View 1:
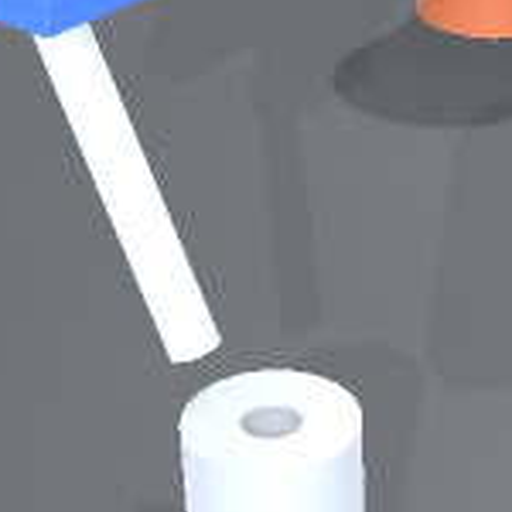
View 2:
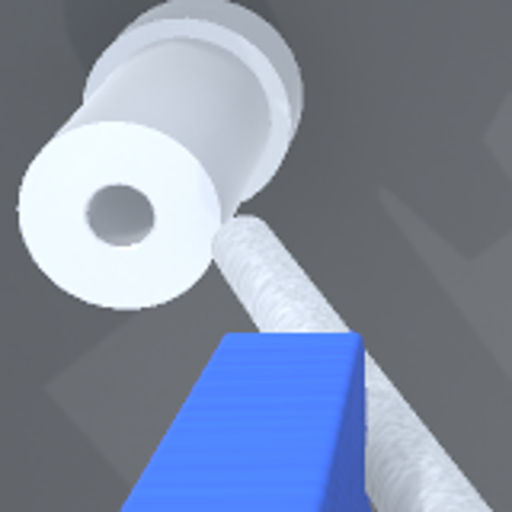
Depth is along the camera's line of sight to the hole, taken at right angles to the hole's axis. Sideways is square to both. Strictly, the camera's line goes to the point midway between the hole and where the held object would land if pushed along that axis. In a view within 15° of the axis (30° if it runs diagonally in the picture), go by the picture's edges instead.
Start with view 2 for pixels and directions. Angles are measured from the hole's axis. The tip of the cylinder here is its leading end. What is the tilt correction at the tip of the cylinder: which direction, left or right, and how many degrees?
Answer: Right, 20.7°
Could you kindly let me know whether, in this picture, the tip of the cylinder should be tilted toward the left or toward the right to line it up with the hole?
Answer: The tip should be tilted toward the right.
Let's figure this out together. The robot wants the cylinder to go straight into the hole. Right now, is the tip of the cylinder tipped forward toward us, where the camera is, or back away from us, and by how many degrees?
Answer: Back away from us, 14.1 degrees.
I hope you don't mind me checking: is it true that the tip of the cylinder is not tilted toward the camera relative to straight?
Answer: Yes
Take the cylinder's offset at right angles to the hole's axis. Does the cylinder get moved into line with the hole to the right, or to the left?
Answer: left
